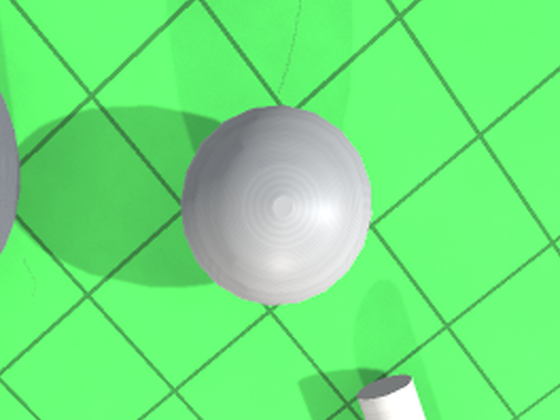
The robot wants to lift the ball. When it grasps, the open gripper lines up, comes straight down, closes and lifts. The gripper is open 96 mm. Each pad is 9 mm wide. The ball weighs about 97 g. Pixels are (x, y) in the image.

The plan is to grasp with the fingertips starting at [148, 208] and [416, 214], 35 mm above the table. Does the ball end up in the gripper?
Yes
